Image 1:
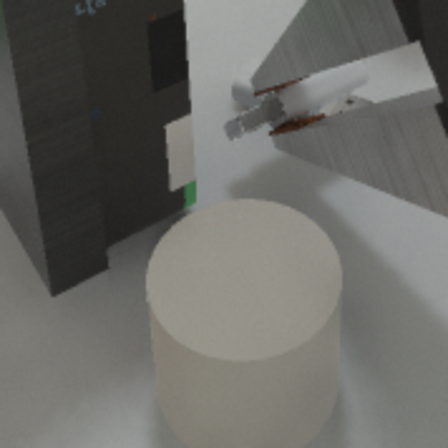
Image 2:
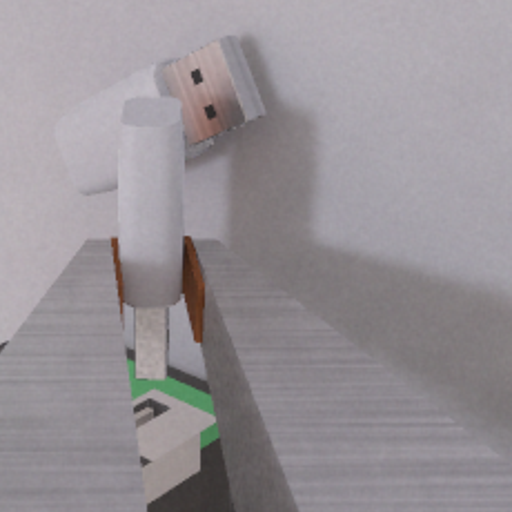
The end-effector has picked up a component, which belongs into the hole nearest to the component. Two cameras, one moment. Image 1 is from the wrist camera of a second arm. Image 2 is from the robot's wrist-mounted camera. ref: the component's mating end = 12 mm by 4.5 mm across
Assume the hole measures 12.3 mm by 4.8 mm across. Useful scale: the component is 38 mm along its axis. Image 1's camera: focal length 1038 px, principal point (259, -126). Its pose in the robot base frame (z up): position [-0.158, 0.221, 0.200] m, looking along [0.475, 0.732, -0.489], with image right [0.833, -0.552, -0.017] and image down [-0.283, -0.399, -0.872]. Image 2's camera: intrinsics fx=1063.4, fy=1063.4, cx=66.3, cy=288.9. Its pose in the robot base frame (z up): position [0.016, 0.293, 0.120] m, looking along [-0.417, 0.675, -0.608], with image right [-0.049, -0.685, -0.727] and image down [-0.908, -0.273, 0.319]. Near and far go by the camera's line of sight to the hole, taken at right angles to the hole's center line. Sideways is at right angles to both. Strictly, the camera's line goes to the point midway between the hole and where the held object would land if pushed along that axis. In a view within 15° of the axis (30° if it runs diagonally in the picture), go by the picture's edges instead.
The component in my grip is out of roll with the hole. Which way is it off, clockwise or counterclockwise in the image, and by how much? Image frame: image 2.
Counterclockwise, by 40°.
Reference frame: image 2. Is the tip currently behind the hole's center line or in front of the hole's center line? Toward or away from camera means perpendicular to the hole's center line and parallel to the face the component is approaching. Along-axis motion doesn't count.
In front
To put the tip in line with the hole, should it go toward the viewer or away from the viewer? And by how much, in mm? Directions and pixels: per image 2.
5.6 mm away
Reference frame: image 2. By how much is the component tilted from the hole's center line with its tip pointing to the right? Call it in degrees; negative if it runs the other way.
-1
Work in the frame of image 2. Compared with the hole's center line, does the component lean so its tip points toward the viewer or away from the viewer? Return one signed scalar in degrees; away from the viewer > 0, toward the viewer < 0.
2
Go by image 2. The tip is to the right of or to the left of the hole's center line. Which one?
Right
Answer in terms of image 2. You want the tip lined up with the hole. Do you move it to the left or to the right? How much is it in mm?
3.0 mm left
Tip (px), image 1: (232, 129)
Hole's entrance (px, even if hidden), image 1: (174, 142)
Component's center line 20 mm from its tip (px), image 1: (299, 98)
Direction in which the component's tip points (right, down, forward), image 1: [-0.85, 0.28, -0.45]
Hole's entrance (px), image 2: (134, 417)
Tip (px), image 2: (152, 359)
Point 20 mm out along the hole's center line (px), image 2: (131, 302)
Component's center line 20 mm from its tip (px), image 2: (152, 233)
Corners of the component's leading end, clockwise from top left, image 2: (139, 339), (169, 339), (166, 381), (134, 380)
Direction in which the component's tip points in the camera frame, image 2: [0.04, 0.90, 0.44]
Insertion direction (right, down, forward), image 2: [0.05, 0.91, 0.42]
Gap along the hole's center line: 13.4 mm
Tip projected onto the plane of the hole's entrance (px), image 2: (154, 437)
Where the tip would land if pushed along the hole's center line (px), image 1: (185, 151)
